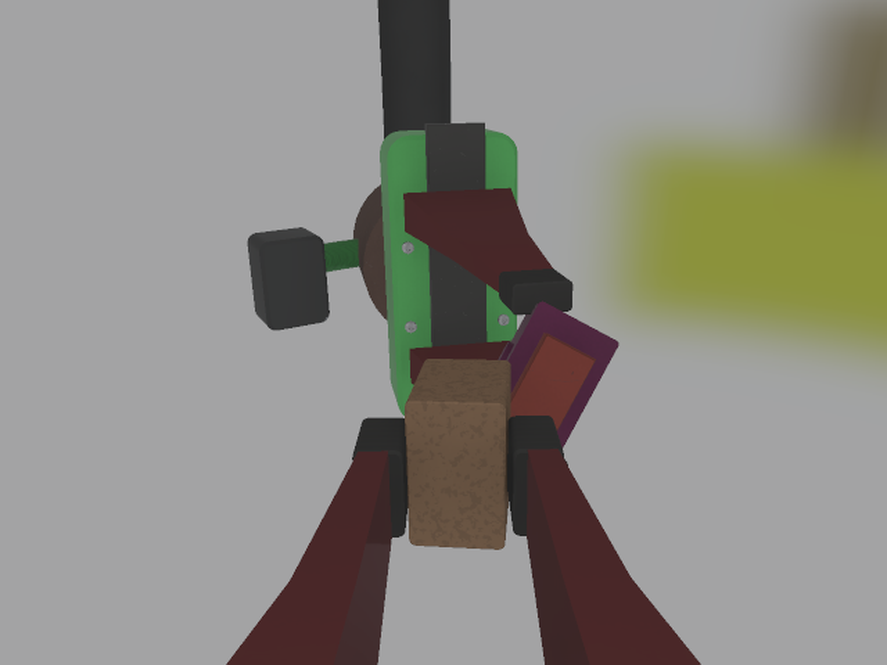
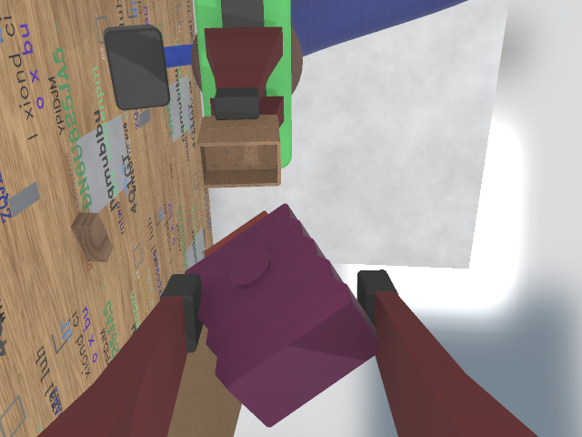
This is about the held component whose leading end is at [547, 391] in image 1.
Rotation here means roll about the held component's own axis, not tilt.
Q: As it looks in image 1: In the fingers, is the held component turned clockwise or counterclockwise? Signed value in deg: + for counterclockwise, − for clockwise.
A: -29

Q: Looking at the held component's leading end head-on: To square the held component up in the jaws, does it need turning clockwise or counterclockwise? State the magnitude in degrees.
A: 29 degrees counterclockwise

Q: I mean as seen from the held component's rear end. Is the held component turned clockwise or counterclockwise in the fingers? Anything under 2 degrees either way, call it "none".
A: Counterclockwise

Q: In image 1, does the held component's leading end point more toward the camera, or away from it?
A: Toward

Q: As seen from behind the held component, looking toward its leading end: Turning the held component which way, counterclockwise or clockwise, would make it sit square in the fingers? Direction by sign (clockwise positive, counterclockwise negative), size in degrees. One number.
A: +29
